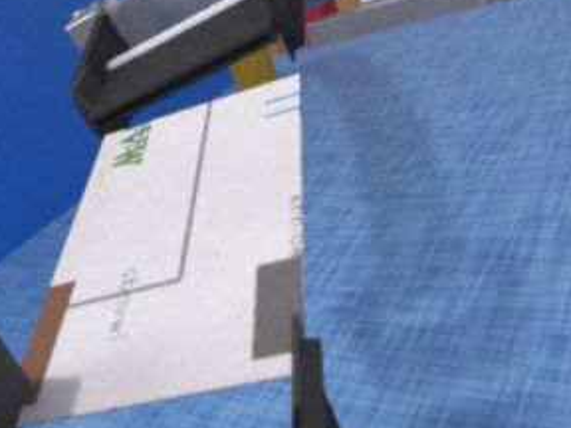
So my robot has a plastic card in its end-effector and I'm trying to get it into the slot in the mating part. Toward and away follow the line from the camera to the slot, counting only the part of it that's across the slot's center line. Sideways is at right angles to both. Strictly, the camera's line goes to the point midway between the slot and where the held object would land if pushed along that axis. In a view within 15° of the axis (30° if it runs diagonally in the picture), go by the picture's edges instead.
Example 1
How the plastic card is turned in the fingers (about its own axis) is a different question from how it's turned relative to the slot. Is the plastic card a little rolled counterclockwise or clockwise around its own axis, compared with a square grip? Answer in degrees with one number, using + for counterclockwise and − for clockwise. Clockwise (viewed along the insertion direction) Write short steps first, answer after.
Across its leading end, its midline runs from (111, 135) to (294, 76)
Square in the fingers, that would run from (97, 107) to (299, 107)
So it's rolled about 18° counterclockwise
So: +18
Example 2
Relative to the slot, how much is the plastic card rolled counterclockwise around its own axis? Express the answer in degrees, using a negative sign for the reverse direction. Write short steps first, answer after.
Across its leading end, its midline runs from (111, 135) to (294, 76)
Matched to the slot, that would run from (117, 143) to (290, 66)
So it's rolled about 6° clockwise
So: -6
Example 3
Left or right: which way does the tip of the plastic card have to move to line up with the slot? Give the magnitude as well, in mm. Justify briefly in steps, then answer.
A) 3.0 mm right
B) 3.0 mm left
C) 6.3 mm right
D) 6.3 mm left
Leading end at (198, 107), slot at (178, 81)
Gap along the axis ≈ 13.3 mm
Pushed straight in, it lands at (203, 86)
Its miss has a component of 24.6 px right
Scale that way ≈ 3.89 px/mm
Offset = 24.6 / 3.89 = 6.3 mm
So: D
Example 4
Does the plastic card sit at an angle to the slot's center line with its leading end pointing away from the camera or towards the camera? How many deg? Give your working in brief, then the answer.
Leading end at (198, 107)
50 mm back along its center line: (172, 244)
If it were straight, that would be at (176, 221)
The difference has a component of 24.5 px away from the camera
At about 4.14 px/mm, that's 24.5 / 4.14 = 5.9 mm
Its rear end leans asin(5.9 / 50) = 7° that way, so its leading end points towards the camera
So: Towards, 7 degrees
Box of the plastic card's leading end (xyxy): [110, 74, 294, 136]
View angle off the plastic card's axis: 32 degrees
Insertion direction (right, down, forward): [-0.06, -0.71, 0.71]
